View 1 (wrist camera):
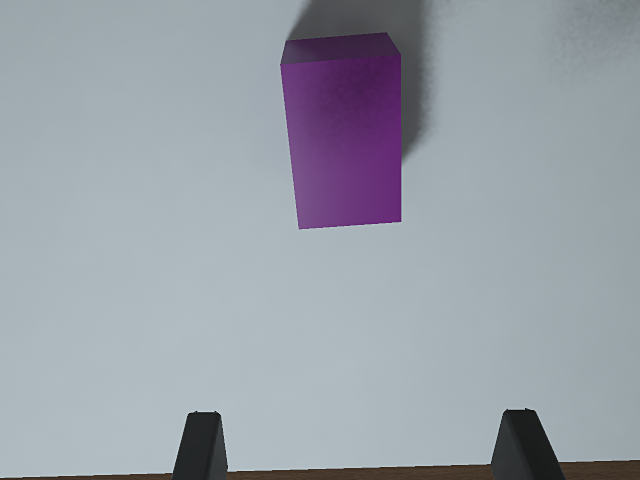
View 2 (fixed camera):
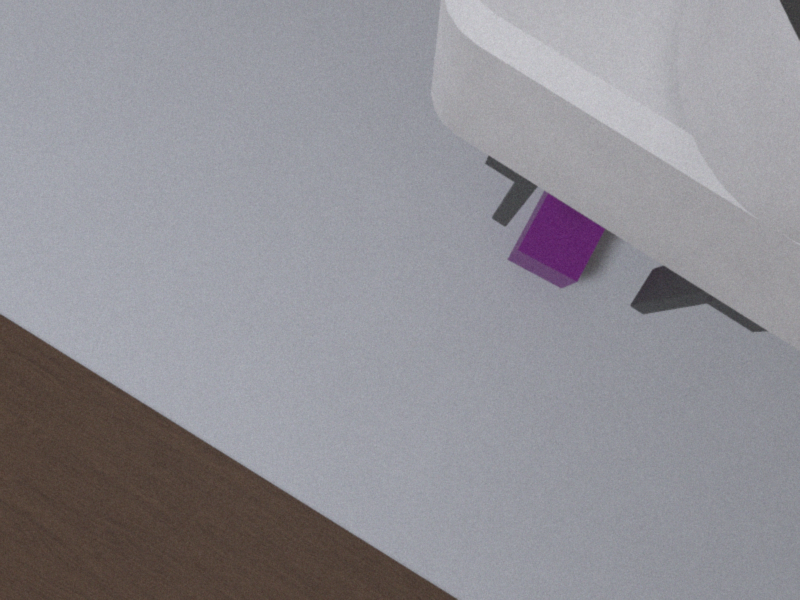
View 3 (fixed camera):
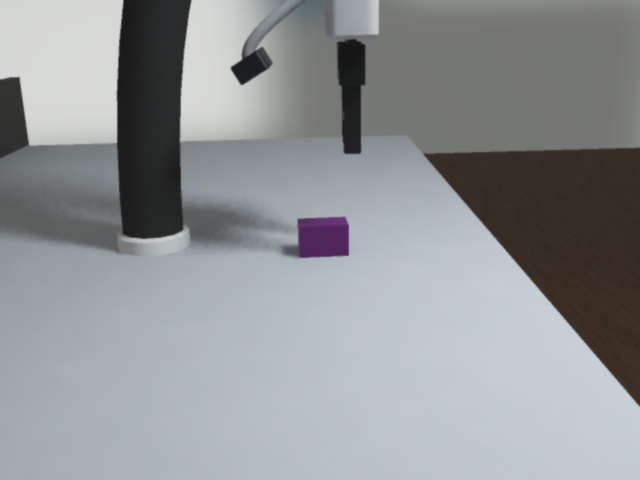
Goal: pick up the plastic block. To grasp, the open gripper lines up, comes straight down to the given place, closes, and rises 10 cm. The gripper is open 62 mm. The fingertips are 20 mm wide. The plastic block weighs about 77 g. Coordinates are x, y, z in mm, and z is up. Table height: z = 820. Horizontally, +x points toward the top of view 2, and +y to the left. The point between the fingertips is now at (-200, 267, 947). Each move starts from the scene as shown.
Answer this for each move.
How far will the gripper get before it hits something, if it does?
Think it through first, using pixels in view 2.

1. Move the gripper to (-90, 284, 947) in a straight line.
Path of the gripper's tip: (578, 248) to (534, 0)
Height above the table: 127 mm to 127 mm
Nothing is in the way.
Answer: All the way

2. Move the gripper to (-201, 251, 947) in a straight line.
Path of the gripper's tip: (578, 248) to (616, 249)
Height above the table: 127 mm to 127 mm
Nothing is in the way.
Answer: All the way

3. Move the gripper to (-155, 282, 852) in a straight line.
Path of the gripper's tip: (578, 248) to (509, 196)
Height above the table: 127 mm to 32 mm
After 100 mm, a finger hits the plastic block at (575, 220).
Answer: About 100 mm
